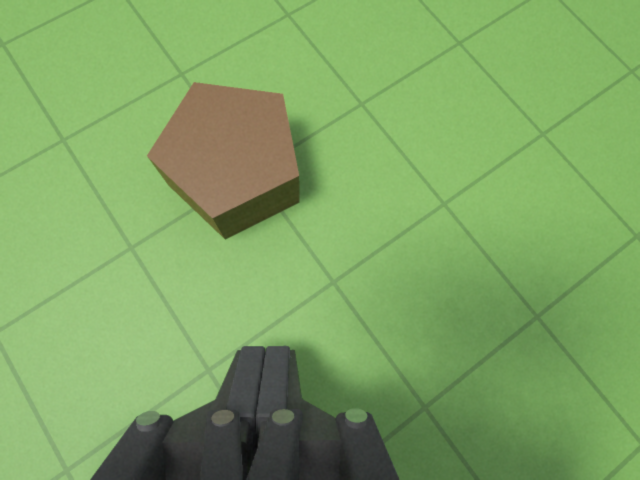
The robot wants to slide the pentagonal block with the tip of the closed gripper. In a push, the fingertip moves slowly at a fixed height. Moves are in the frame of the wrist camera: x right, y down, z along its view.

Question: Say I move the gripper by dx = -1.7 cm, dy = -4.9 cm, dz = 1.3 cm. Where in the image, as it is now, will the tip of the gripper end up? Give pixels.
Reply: (215, 197)

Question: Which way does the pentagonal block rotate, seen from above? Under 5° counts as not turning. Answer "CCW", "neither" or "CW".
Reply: CW
